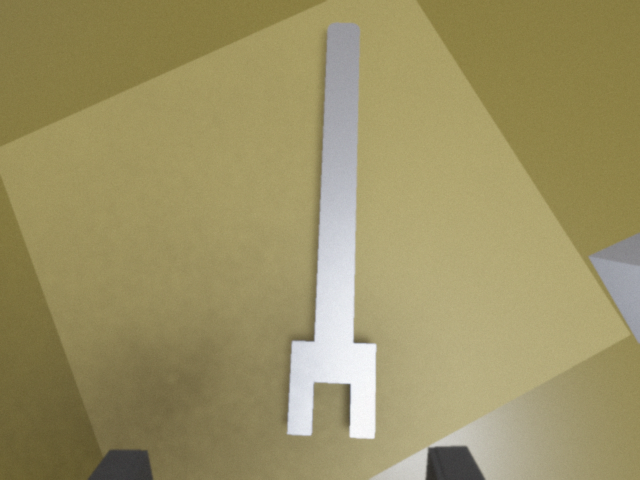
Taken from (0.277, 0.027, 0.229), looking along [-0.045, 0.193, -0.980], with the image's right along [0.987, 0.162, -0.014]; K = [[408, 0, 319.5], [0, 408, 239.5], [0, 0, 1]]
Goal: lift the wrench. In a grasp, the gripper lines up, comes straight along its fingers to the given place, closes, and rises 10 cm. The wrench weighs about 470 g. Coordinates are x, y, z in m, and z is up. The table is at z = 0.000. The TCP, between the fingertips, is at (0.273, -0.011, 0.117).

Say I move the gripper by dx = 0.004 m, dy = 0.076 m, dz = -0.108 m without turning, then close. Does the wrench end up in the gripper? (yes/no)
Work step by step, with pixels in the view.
Open fingertips: (274, 253) and (400, 251)
Their height above the table: 0.008 m
Way in: clear.
The fingers overlap it by 0.008 m from their tips.
Width at the pads: 0.019 m
Once gripped, the pads press on it about 5° from head-on.
Weight: about 470 g
Center of mass: (337, 229)
The pads can hold that.
Answer: yes

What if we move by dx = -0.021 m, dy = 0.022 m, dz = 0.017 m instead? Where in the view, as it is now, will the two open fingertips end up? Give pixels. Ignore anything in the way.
(55, 377) and (360, 373)

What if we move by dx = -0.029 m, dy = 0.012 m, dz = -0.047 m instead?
(138, 377) and (322, 375)
